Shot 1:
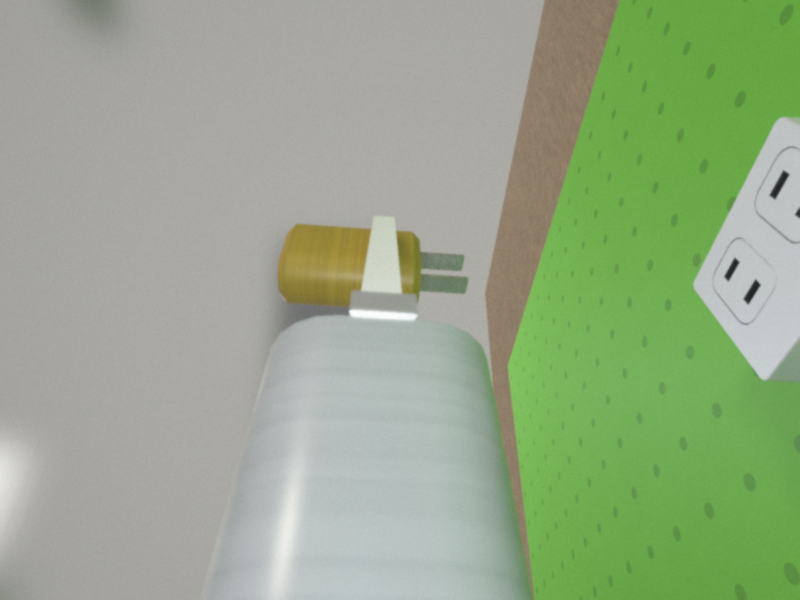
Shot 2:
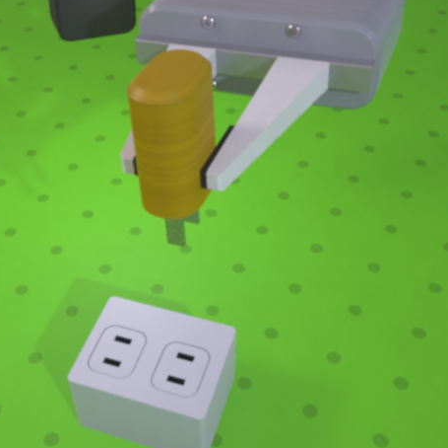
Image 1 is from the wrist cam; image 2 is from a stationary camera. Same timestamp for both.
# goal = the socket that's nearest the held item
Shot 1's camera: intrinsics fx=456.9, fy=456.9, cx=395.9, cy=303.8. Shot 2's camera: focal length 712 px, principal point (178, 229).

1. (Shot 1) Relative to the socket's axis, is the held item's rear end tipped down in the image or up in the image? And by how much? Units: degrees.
up, 1°
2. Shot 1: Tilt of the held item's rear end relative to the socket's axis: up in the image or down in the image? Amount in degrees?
up, 1°
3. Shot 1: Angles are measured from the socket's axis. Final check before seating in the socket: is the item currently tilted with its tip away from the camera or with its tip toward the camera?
It is tilted with its tip 5° away from the camera.
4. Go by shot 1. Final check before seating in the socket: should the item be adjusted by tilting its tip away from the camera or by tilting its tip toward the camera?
It should be adjusted by tilting its tip 5° toward the camera.
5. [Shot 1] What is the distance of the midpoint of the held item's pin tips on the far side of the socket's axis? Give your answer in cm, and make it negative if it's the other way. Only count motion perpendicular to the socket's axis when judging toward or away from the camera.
0.60
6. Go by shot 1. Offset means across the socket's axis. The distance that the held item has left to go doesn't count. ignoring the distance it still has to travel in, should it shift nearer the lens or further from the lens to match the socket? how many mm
nearer the lens, 6.0 mm
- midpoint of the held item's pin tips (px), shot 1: (464, 274)
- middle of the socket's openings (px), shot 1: (741, 280)
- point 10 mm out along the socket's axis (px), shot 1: (709, 278)
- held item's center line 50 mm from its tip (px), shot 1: (321, 264)
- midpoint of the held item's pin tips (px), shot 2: (183, 233)
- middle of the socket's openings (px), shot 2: (180, 368)
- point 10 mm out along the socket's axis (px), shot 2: (180, 355)
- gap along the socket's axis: 8.92 cm
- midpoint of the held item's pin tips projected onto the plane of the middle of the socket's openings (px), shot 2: (189, 378)
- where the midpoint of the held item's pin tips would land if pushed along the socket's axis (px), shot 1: (728, 287)
